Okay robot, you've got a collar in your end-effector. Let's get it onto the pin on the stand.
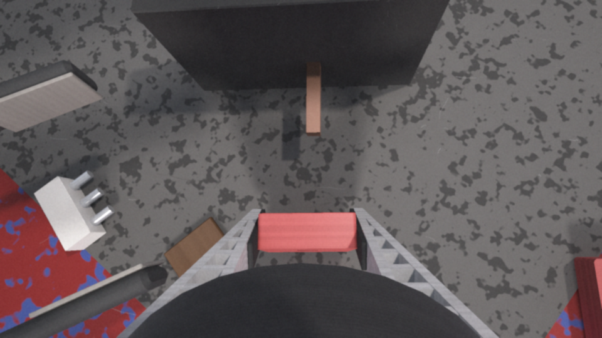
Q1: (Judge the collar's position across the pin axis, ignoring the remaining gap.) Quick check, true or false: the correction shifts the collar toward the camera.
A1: True

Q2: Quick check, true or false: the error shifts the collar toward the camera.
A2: False

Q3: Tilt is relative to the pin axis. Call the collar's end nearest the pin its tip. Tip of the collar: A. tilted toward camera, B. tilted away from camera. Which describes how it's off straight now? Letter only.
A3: B

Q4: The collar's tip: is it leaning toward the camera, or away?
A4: away

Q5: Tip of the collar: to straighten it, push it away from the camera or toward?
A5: Toward

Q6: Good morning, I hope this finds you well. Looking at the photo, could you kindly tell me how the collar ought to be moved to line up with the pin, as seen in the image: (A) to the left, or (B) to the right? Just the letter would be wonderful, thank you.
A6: B

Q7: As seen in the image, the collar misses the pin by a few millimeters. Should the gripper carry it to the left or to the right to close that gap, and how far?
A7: To the right, 2.6 mm

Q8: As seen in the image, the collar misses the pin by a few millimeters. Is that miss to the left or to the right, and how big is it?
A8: To the left, 2.6 mm
